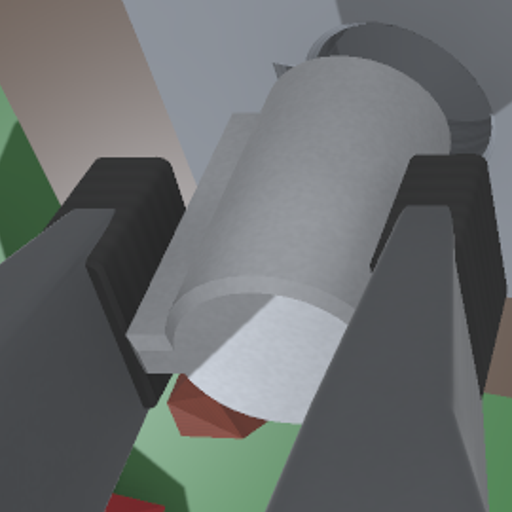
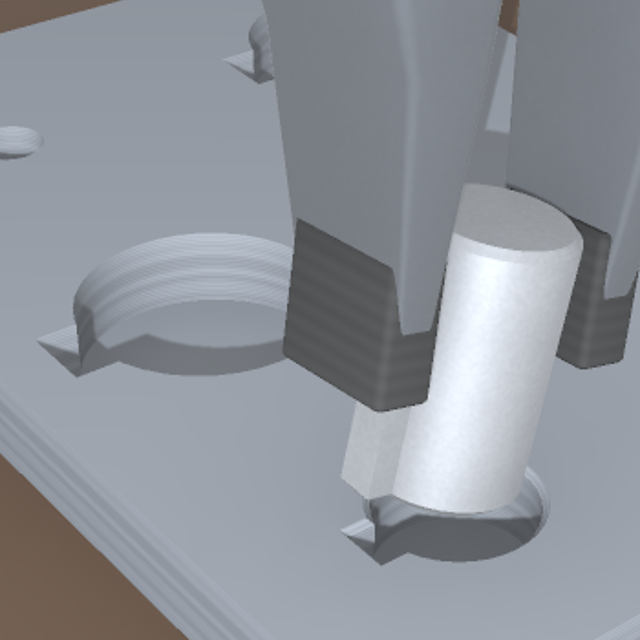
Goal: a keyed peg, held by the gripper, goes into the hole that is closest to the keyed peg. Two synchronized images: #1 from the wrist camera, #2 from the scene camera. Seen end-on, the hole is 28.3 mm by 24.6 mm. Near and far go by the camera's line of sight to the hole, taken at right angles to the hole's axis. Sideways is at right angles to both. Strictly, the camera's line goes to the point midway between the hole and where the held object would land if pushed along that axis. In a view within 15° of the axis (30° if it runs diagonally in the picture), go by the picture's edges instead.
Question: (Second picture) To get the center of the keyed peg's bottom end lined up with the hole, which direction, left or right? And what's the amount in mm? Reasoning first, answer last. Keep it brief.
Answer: Leading end at [438, 475], hole at [456, 500]
Gap along the axis ≈ 5.4 mm
Pushed straight in, it lands at [437, 504]
Its miss has a component of 18.8 px left
Scale that way ≈ 7.1 px/mm
Offset = 18.8 / 7.1 = 2.6 mm
Answer: 2.6 mm right

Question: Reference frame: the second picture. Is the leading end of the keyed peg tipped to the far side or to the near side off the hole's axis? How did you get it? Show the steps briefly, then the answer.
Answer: If it were straight, the keyed peg would be seen about 52° from end-on
It's seen about 61° from end-on
Its rear end leans 61 - 52 = 9° to the far side, so its leading end points to the near side
Answer: Near side

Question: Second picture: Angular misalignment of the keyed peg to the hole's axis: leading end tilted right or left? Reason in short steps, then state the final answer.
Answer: Leading end at [438, 475]
30 mm back along its center line: [484, 282]
If it were straight, that would be at [443, 294]
The difference has a component of 40.1 px right
At about 7.62 px/mm, that's 40.1 / 7.62 = 5.3 mm
Its rear end leans asin(5.3 / 30) = 10° that way, so its leading end points left
Answer: Left

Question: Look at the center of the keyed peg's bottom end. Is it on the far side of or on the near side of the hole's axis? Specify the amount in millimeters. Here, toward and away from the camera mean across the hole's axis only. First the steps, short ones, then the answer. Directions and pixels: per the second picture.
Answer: The second picture: leading end at [438, 475], hole at [456, 500]
The first picture: leading end at [360, 124], hole at [399, 108]
Let g be the gap along the axis, d the offset away from the second picture's camera, and s the offset to the right in the second picture
s ≈ -2.7 mm
In the second picture it looks 3.5 mm out along the axis: 0.78 g + 0.63 d = 3.5
In the first picture it looks 4.5 mm out along the axis: 0.73 g - 0.69 d + 0.04 s = 4.5
Solving: g = 5.3 mm, d = -1.0 mm
Answer: 1.0 mm to the near side
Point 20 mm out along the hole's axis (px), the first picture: [329, 208]
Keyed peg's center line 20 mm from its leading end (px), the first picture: [322, 232]
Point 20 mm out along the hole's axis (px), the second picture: [460, 385]
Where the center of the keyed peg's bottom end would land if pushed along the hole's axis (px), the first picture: [379, 99]

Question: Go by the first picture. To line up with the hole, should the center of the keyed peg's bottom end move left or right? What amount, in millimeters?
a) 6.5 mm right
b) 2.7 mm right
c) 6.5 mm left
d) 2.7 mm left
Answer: b

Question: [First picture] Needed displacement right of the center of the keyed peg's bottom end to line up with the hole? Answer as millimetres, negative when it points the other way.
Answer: 2.7
